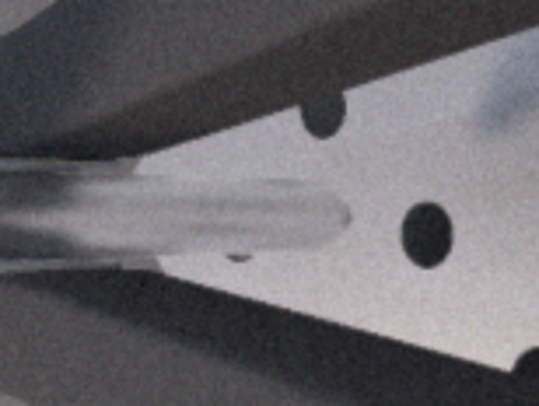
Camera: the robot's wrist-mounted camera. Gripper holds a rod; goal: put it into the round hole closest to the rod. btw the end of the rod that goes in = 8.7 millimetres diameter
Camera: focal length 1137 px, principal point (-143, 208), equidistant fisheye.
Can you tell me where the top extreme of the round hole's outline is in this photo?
(425, 200)
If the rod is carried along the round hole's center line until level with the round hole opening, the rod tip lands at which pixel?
(410, 213)
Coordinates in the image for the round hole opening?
(426, 235)
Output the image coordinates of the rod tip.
(340, 215)
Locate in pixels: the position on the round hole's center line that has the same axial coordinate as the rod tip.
(357, 238)
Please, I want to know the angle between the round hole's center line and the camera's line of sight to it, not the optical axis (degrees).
35
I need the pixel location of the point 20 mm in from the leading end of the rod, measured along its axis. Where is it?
(226, 215)
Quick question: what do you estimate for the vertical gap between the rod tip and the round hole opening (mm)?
15
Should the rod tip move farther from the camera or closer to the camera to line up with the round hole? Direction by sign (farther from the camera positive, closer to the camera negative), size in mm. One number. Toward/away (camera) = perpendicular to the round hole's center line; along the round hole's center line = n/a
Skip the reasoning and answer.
-3
